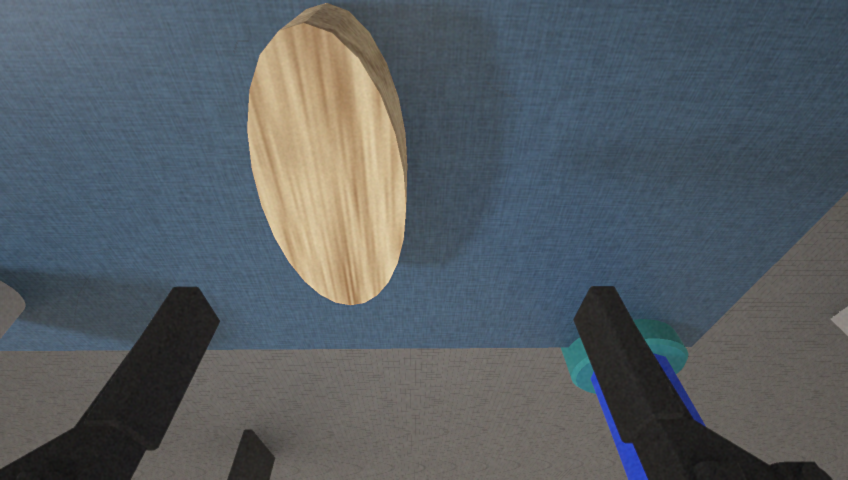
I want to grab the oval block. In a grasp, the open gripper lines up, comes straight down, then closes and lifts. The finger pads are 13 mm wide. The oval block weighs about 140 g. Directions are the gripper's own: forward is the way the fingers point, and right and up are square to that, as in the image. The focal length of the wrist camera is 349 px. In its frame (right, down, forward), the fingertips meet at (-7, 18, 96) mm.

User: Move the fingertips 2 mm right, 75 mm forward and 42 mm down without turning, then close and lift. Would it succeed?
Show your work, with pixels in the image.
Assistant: Open fingertips: (310, 236) and (506, 236)
Their height above the table: 21 mm
Way in: a finger hits the oval block at (288, 244).
Answer: No

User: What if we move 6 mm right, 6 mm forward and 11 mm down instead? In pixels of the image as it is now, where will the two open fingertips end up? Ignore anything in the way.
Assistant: (253, 310) and (581, 309)

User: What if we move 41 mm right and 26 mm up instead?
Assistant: (353, 232) and (791, 233)
